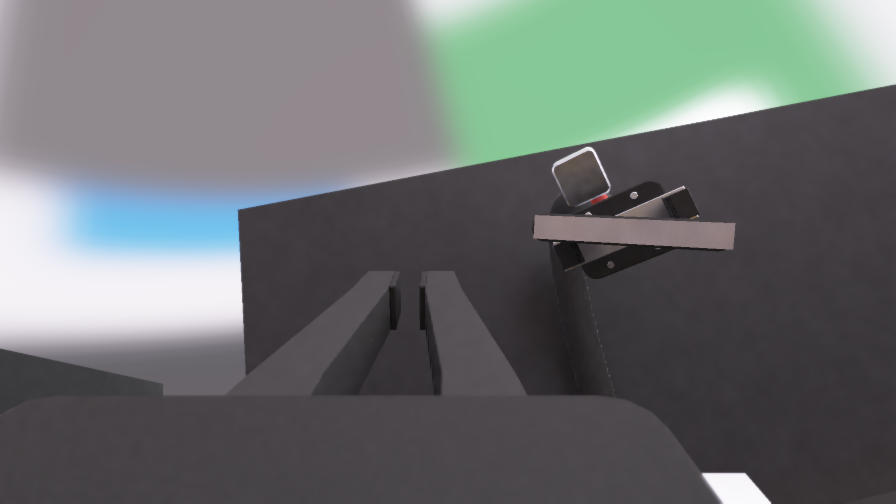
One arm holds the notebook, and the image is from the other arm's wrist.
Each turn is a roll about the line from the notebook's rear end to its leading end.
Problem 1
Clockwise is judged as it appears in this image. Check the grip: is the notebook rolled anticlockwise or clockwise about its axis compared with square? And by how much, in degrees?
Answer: clockwise, 27°
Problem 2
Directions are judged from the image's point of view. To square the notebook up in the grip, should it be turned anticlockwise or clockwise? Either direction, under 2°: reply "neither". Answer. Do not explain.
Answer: anticlockwise
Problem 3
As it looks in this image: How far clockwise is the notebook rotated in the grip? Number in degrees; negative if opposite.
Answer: 27
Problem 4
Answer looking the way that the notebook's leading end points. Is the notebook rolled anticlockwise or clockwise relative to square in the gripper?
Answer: anticlockwise
